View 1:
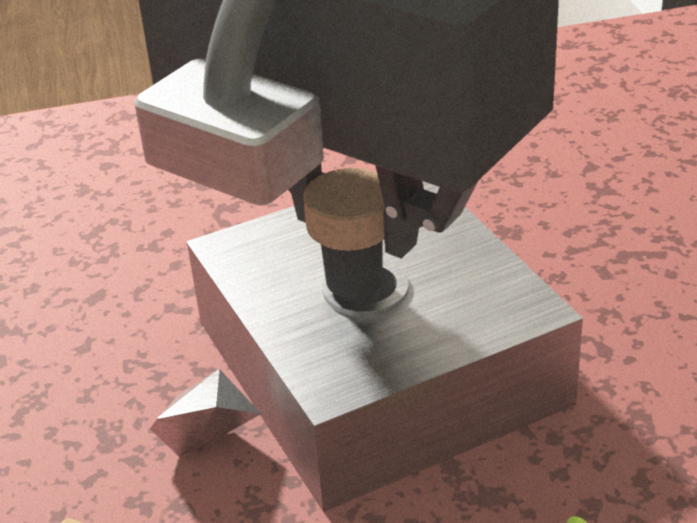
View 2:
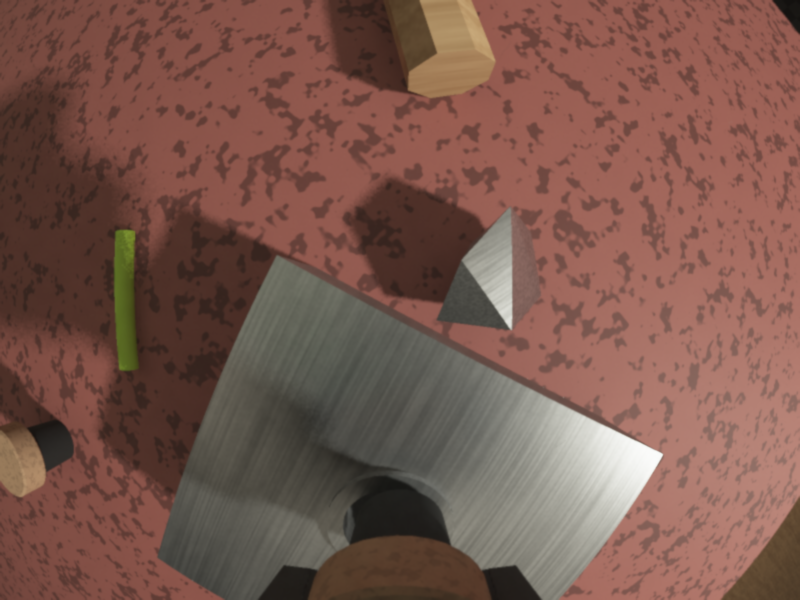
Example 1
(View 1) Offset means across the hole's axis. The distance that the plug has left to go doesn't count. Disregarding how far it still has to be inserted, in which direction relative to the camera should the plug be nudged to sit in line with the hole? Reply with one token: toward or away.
away

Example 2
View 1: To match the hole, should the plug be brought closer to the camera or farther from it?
Farther

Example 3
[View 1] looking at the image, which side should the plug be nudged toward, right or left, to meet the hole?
right

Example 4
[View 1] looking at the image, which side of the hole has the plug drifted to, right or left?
left
